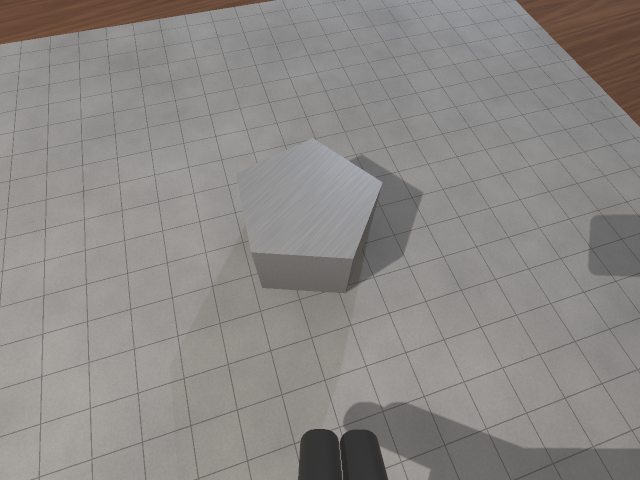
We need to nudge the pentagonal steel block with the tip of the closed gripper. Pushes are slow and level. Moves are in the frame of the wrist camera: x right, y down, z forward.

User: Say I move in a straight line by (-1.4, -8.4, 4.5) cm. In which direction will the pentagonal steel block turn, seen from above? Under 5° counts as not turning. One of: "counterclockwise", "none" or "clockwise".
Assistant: none

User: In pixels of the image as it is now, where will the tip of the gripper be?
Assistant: (305, 214)

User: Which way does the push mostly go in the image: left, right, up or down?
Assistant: up

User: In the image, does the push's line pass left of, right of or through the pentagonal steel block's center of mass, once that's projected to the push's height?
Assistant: Through it

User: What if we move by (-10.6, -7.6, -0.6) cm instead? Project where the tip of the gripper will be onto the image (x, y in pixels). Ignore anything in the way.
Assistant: (27, 227)

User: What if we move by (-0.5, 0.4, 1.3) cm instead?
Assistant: (324, 434)
